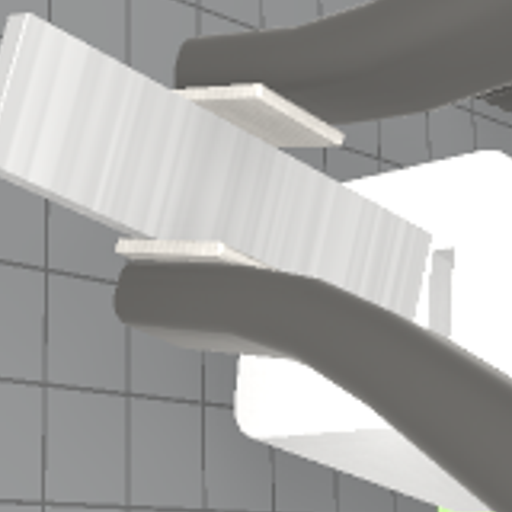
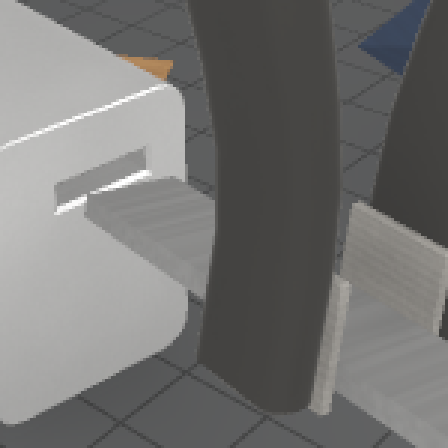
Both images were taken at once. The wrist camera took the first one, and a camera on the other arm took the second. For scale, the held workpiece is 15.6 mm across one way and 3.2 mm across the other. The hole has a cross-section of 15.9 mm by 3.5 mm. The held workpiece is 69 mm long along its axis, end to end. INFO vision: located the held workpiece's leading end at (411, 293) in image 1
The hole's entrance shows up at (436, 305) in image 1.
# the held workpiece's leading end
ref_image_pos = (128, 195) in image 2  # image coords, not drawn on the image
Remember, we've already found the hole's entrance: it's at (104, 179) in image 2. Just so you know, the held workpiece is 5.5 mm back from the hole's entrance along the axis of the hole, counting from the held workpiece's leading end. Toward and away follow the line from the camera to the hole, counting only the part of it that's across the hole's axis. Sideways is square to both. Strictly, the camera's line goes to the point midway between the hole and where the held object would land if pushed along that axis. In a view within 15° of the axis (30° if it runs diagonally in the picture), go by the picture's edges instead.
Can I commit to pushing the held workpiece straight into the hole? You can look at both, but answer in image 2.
Not yet. Roll the held workpiece 11.0° counterclockwise, as seen from its rear end. Then push it straight in.
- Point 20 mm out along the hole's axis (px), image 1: (340, 256)
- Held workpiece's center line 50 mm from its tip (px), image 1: (133, 154)
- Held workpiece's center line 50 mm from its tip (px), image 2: (416, 381)
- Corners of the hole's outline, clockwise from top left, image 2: (58, 187), (148, 149), (148, 171), (59, 209)
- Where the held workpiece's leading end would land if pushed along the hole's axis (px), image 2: (104, 179)
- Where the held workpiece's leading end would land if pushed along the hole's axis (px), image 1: (435, 305)
